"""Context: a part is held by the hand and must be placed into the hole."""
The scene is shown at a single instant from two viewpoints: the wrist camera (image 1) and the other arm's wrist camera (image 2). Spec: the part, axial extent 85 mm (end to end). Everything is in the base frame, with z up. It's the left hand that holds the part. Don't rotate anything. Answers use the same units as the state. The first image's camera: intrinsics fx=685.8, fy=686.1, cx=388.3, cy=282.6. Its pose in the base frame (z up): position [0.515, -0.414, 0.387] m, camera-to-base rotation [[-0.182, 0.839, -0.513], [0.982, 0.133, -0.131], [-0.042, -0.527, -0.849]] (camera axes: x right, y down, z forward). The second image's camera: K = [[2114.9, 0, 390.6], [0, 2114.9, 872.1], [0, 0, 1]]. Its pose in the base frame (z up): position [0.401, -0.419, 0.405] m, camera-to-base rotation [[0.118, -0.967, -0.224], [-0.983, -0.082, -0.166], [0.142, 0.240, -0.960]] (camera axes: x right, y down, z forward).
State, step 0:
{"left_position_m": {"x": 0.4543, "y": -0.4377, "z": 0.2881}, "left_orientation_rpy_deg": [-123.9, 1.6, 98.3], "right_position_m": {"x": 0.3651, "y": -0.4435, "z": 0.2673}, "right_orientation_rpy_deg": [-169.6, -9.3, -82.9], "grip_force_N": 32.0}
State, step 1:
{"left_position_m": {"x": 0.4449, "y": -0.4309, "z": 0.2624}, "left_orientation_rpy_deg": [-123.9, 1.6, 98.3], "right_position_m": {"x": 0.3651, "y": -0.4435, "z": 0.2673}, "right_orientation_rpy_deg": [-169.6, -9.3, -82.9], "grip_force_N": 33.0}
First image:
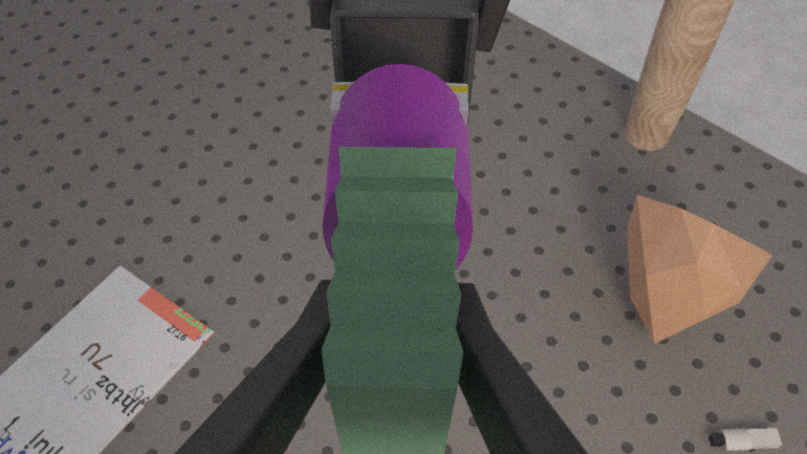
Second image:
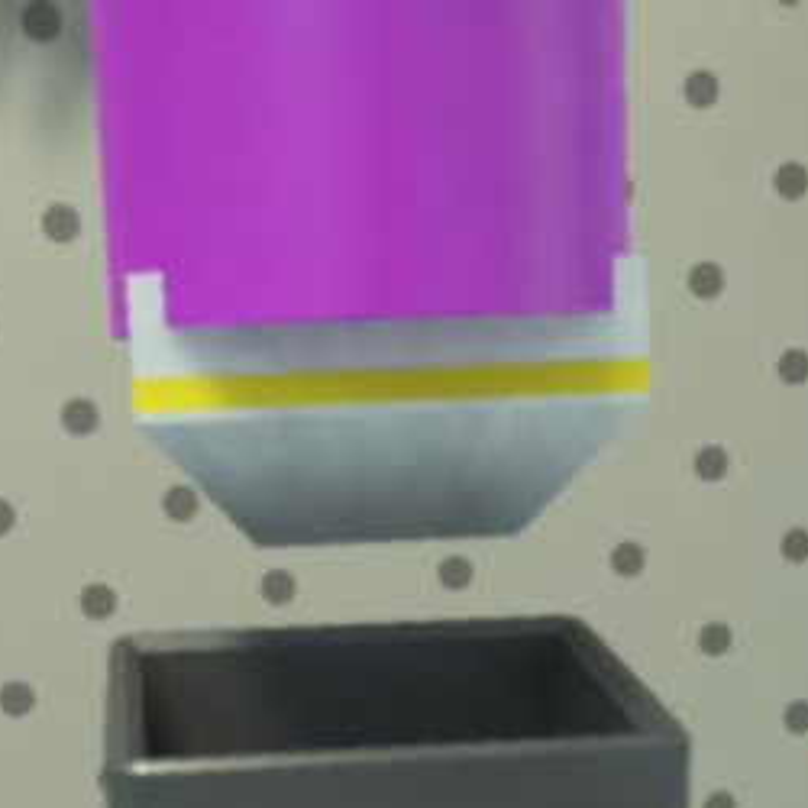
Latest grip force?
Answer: 33.0 N
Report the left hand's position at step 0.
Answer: {"x": 0.4543, "y": -0.4377, "z": 0.2881}
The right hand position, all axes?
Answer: {"x": 0.3651, "y": -0.4435, "z": 0.2673}
